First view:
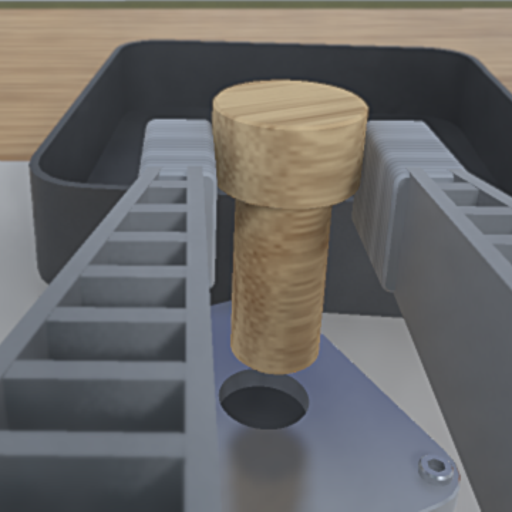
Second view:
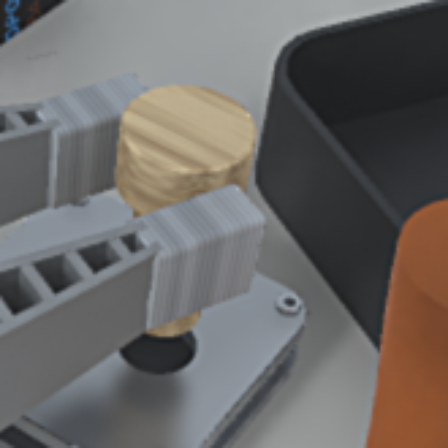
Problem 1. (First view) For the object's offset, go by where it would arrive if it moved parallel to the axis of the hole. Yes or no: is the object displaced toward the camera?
Yes
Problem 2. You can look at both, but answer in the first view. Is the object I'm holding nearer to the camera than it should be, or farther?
It's nearer than it should be.
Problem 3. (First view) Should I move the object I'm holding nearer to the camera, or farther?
I should move it farther.
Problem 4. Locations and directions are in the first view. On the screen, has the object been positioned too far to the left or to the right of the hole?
It has been positioned too far to the right.
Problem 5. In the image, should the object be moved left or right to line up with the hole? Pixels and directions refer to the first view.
Left
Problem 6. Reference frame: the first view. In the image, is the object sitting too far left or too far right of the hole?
Right
